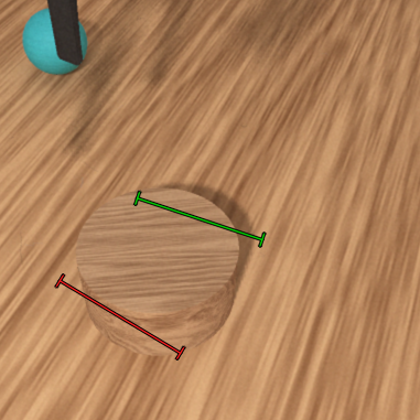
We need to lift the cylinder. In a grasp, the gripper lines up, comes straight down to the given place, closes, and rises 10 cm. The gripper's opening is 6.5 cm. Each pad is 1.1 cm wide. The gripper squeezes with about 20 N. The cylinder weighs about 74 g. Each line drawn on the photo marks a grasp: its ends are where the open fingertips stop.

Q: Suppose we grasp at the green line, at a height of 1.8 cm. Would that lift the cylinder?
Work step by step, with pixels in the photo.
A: Open fingertips: (137, 198) and (262, 239)
Way in: clear.
The fingers overlap it by 1.5 cm from their tips.
They only catch its edge, so the first finger pushes it aside.
Answer: No
